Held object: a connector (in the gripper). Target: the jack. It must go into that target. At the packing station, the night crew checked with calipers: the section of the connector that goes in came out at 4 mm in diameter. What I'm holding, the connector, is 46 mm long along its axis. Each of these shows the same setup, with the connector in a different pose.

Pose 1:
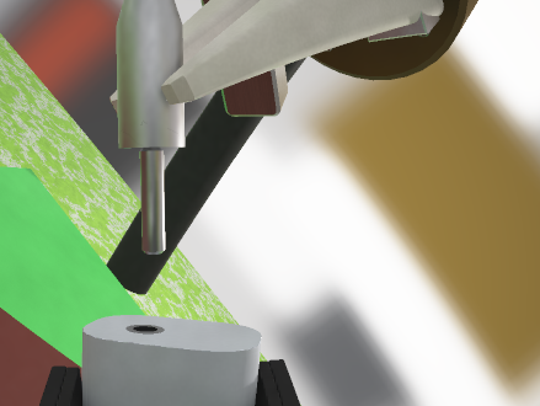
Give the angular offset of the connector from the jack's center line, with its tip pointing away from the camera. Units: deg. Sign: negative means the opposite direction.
8
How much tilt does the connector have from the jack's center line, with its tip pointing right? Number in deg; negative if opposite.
4
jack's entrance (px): [145, 329]

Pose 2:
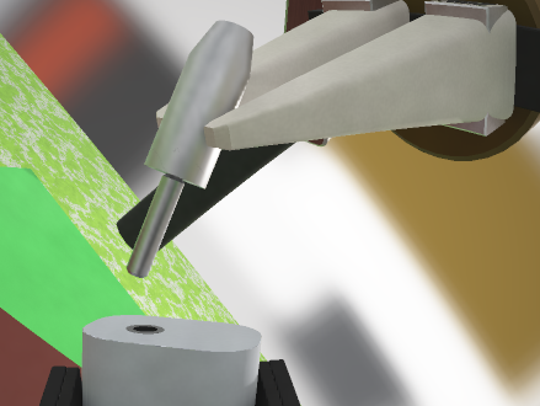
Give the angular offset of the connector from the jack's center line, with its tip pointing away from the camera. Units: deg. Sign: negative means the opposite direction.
5
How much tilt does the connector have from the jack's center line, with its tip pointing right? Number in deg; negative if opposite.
-19
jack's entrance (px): [145, 329]

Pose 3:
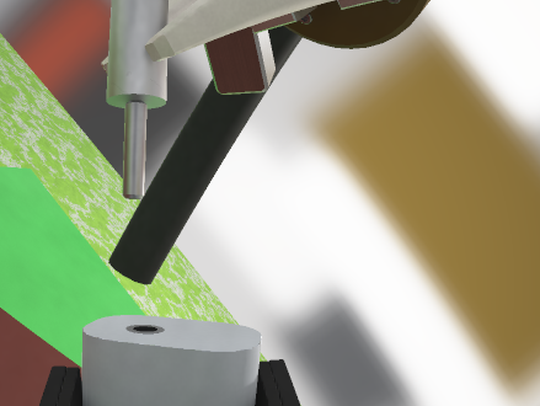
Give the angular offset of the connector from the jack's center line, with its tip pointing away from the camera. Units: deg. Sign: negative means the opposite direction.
-1
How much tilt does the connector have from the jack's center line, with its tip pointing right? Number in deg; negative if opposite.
1
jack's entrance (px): [145, 329]

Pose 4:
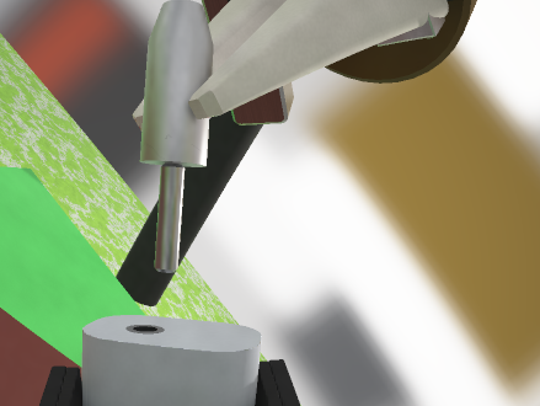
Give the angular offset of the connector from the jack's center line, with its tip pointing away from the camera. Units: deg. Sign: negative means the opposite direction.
3
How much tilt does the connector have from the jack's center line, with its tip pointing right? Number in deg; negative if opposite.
-1
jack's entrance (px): [145, 329]

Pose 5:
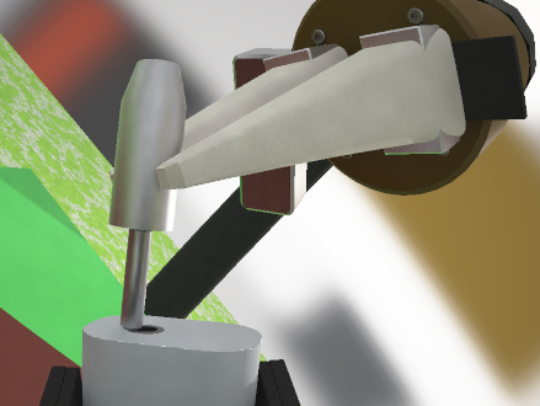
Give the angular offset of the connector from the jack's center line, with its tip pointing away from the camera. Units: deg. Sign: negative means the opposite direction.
5
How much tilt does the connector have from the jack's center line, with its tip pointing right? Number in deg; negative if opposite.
-3
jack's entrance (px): [145, 329]

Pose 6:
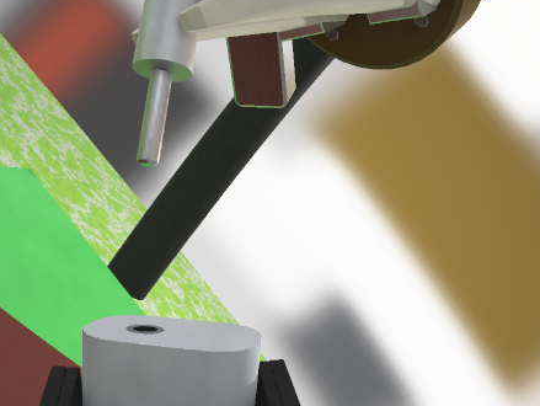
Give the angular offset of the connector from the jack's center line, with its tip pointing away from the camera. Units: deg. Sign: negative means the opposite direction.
-4
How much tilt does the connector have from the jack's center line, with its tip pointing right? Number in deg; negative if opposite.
-6
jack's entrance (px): [145, 329]

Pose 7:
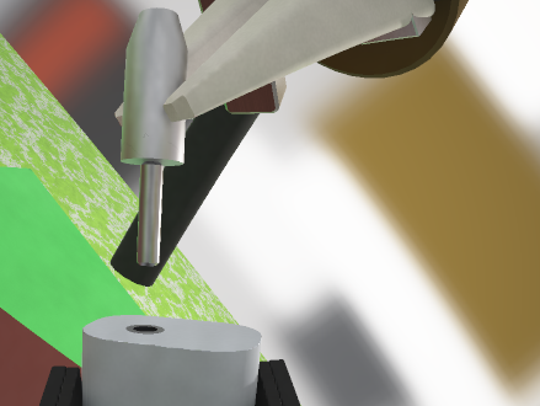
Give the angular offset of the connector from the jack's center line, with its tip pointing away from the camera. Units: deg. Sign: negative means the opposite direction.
0
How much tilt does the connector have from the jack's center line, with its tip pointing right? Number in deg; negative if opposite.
0
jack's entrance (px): [145, 329]

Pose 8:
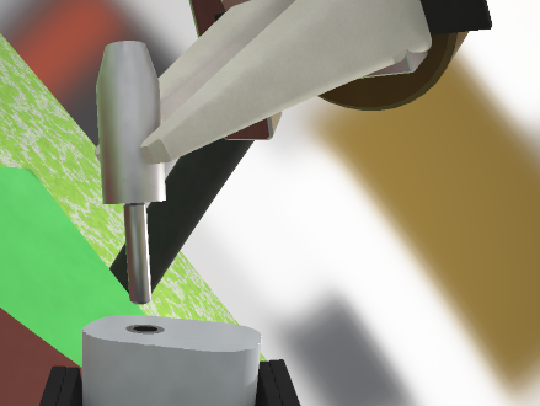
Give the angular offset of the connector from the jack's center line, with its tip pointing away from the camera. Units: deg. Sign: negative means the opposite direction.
4
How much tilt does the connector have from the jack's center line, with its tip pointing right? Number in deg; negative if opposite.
6
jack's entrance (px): [145, 329]
